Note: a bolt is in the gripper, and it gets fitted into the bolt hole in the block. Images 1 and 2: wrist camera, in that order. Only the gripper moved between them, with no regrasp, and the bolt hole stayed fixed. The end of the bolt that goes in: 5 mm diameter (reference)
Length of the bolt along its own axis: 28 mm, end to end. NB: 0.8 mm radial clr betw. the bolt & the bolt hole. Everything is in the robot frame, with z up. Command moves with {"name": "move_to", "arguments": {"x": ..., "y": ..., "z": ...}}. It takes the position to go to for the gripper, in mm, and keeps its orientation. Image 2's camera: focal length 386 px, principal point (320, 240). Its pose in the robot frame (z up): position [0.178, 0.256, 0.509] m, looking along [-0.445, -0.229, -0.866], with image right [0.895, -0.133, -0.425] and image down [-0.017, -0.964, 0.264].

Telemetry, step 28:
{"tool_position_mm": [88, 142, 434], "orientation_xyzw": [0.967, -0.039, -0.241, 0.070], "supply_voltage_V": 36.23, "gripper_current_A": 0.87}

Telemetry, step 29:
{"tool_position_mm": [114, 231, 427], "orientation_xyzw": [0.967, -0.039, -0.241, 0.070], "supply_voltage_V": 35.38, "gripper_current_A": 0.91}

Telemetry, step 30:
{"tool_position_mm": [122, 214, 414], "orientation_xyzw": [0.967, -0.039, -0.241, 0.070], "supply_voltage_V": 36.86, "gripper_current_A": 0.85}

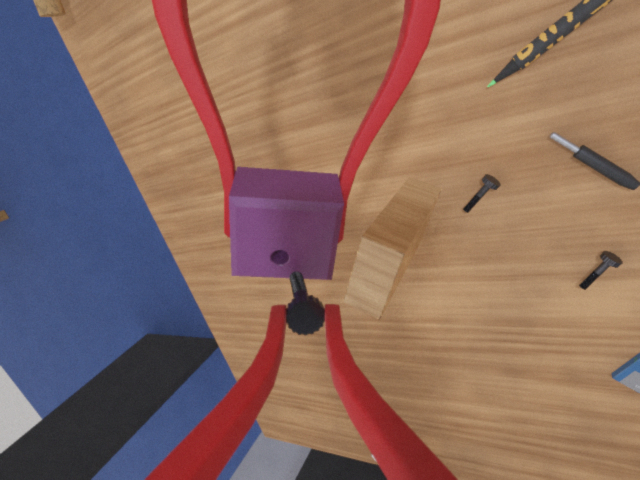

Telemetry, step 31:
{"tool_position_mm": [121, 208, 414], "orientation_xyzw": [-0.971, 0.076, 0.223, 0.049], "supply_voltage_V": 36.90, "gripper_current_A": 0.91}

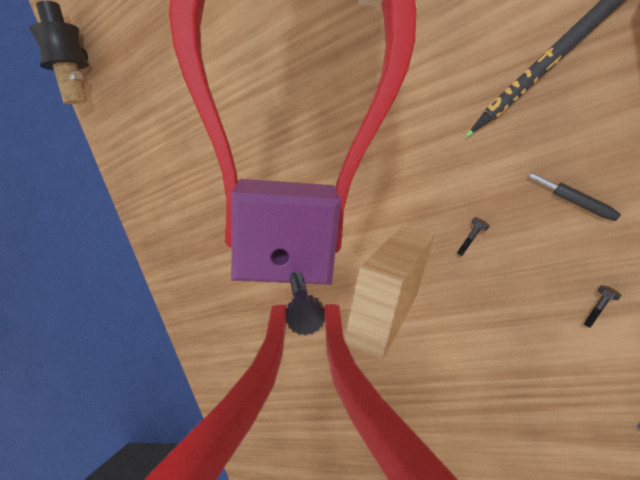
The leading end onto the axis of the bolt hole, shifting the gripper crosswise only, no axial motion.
{"name": "move_to", "arguments": {"x": 117, "y": 215, "z": 417}}
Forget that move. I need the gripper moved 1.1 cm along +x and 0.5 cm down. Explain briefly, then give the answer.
Now at [121, 208, 414]
Move by [11, 0, -5]
x: 121 + 11 = 132
y: 208 + 0 = 208
z: 414 - 5 = 409
Final answer: {"name": "move_to", "arguments": {"x": 132, "y": 208, "z": 409}}
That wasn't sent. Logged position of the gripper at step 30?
[122, 214, 414]
